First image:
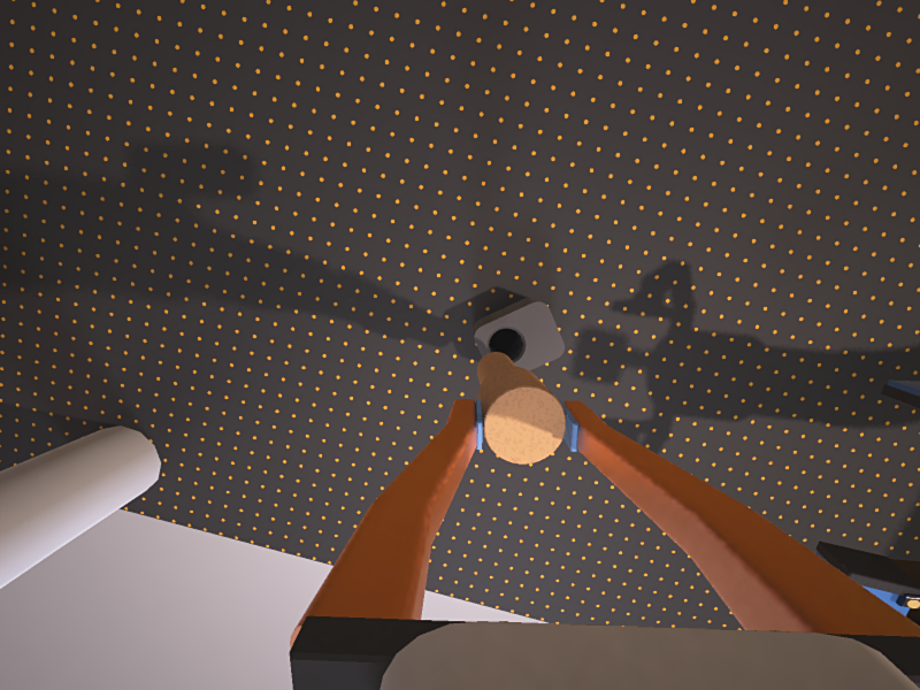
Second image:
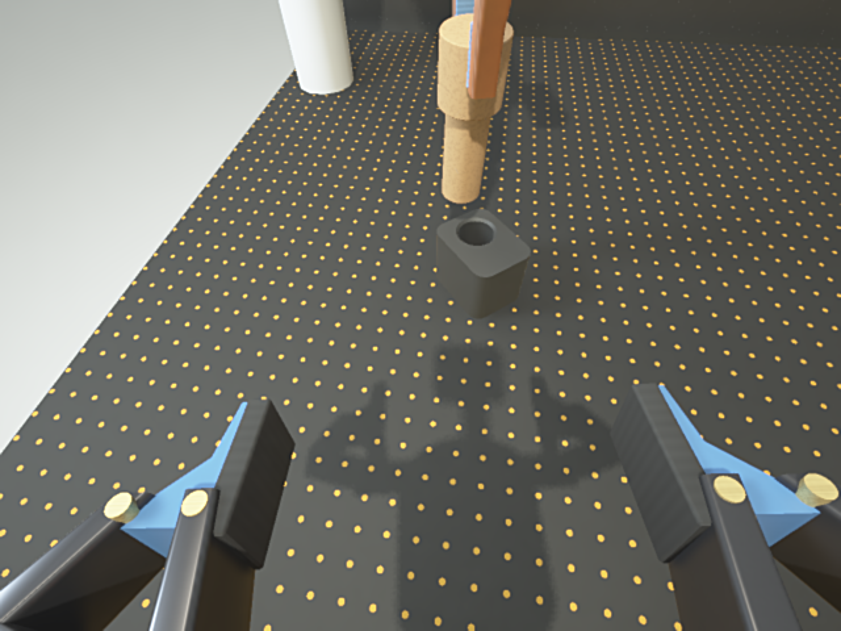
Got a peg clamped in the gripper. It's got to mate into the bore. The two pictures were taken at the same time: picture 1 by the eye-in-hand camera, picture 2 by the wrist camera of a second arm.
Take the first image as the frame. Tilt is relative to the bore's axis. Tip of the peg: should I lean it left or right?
Right.
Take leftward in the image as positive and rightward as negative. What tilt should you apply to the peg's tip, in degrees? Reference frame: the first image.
-4°
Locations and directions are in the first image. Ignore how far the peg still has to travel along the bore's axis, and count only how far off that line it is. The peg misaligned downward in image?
Yes
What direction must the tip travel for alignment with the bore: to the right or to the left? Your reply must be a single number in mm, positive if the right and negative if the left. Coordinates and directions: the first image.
9.5
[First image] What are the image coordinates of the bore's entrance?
[506, 345]
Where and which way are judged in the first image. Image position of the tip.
[495, 369]
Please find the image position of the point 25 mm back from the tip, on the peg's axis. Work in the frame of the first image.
[500, 380]
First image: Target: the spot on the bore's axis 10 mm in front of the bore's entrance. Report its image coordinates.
[507, 348]
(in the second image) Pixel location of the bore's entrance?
[476, 231]
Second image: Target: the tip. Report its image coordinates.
[460, 192]
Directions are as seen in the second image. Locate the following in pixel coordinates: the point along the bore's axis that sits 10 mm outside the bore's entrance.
[477, 219]
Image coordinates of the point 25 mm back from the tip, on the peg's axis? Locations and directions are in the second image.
[463, 158]
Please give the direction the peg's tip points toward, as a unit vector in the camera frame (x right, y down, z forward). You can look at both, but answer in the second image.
[0.01, 0.53, 0.85]
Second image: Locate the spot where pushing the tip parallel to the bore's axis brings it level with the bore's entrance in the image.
[458, 223]
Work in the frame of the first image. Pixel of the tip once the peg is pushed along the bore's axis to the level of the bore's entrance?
[492, 360]
